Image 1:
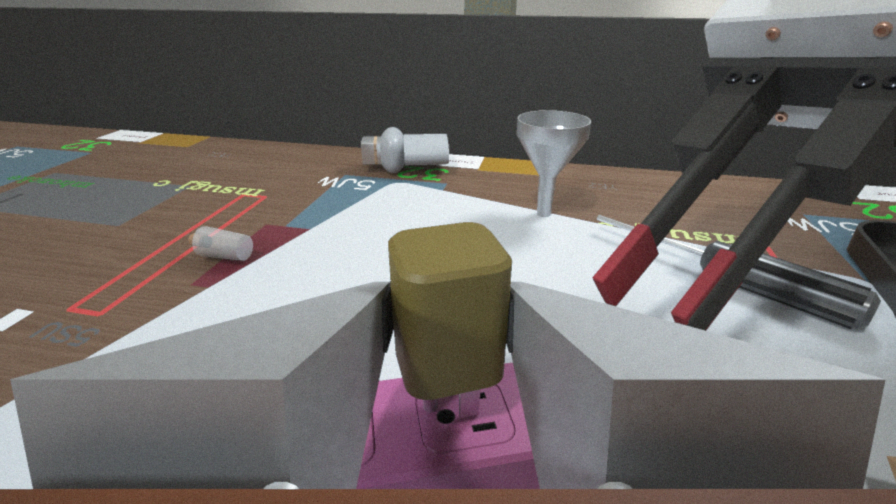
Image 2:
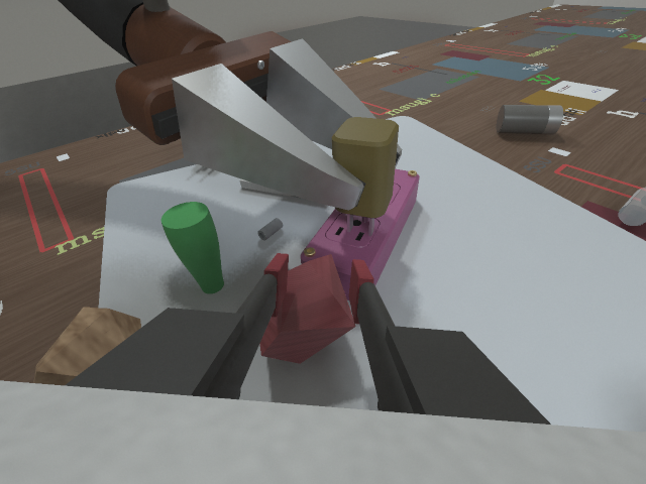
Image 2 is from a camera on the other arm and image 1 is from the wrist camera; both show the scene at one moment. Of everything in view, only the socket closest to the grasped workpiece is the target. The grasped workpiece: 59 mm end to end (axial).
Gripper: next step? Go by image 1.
Roll the grasped workpiece 4.8 degrees clockwise, as seen from its upper end. Move the grasped workpiece 5 mm right and 4 mm to the near side. Then slide it straight in.
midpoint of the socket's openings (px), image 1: (463, 413)
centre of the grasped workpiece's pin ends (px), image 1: (448, 403)
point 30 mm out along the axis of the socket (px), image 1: (465, 341)
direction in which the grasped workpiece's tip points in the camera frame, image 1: [0.00, 0.87, 0.50]
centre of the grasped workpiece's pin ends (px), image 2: (363, 226)
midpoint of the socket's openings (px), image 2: (352, 228)
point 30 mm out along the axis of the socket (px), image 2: (353, 184)
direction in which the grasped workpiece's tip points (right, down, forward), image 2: [0.05, 0.76, 0.65]
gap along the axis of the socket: 0 mm
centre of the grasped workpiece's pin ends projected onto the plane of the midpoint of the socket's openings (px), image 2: (363, 226)
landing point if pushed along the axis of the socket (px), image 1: (448, 404)

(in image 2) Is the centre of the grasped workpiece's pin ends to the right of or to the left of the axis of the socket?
right

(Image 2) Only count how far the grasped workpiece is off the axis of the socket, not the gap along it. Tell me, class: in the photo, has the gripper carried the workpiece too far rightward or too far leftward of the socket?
It has carried it too far rightward.
